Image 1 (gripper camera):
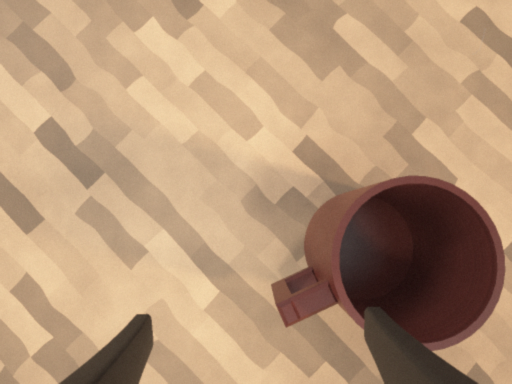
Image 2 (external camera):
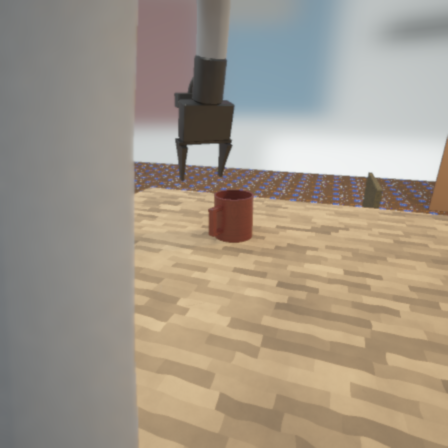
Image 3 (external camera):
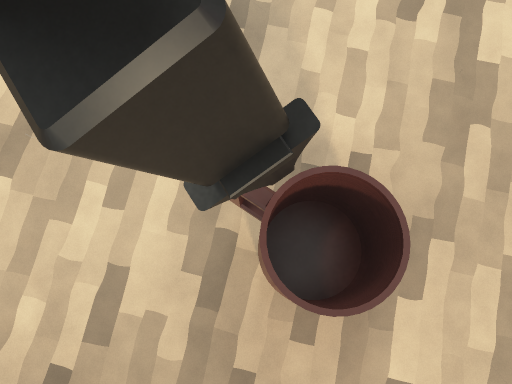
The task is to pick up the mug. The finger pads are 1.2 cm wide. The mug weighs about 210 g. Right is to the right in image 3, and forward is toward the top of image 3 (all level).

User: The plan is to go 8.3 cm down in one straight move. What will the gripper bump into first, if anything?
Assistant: The mug
